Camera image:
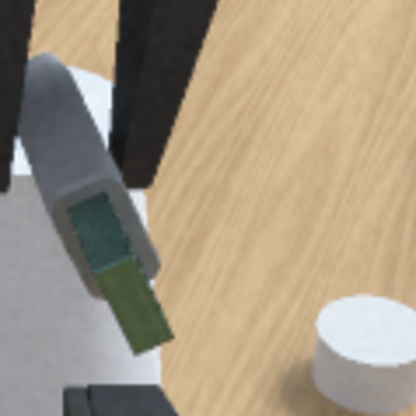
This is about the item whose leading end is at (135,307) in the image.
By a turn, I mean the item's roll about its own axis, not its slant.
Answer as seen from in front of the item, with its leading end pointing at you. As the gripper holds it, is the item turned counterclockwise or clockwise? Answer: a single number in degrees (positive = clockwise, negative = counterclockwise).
-28
